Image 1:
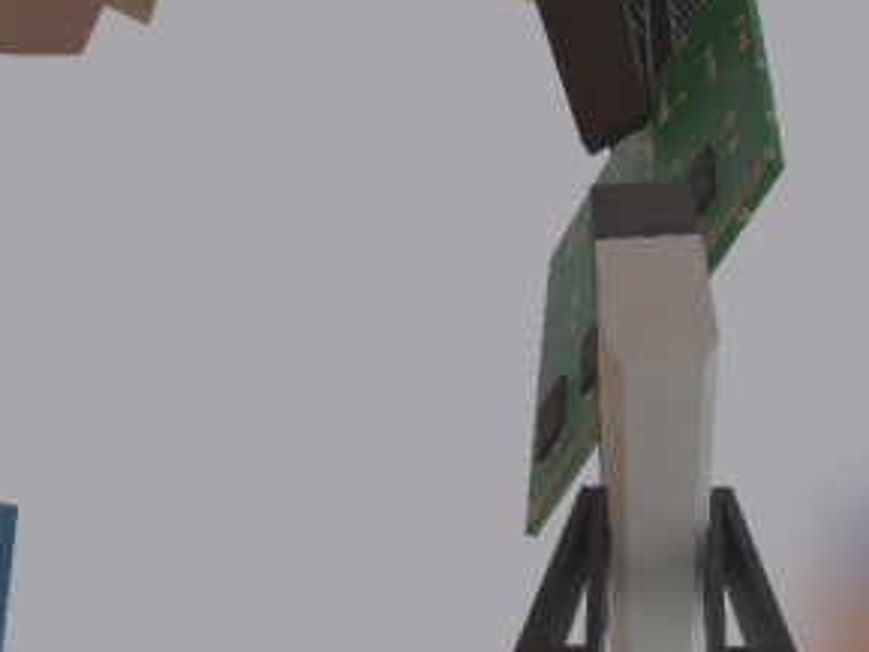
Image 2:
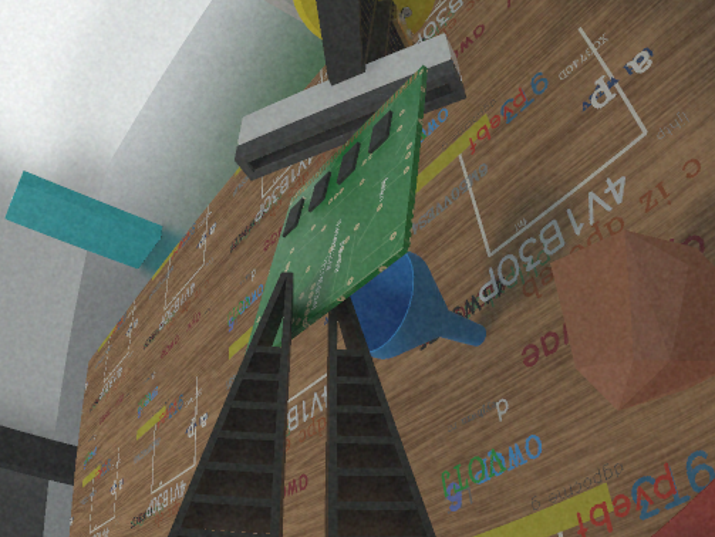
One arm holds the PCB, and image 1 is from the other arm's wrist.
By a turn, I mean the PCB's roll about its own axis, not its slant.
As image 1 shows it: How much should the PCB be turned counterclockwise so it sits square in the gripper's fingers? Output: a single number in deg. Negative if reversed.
-31.8
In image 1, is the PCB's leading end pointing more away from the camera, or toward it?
toward
